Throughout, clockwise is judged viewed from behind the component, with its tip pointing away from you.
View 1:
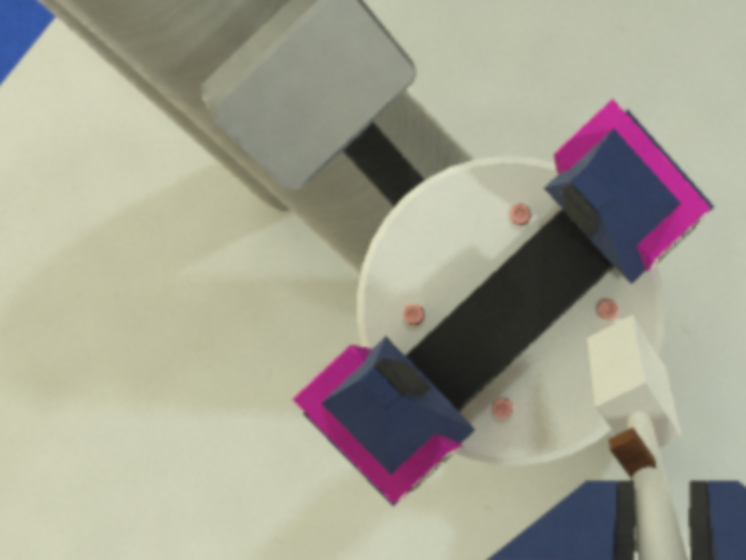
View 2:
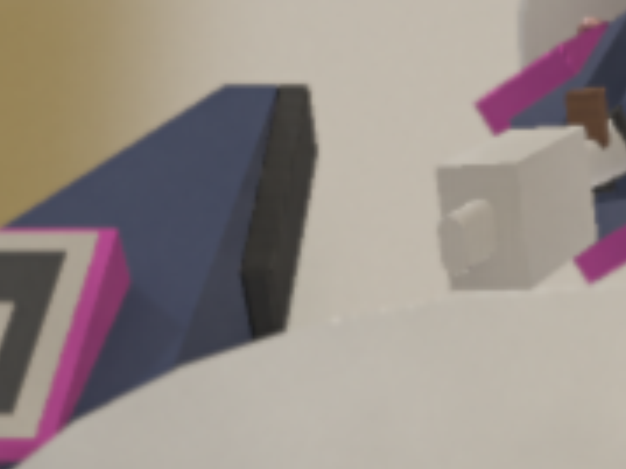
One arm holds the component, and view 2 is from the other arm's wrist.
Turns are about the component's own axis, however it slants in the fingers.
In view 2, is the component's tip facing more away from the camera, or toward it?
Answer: Toward
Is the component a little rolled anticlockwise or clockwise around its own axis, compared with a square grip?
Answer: Anticlockwise
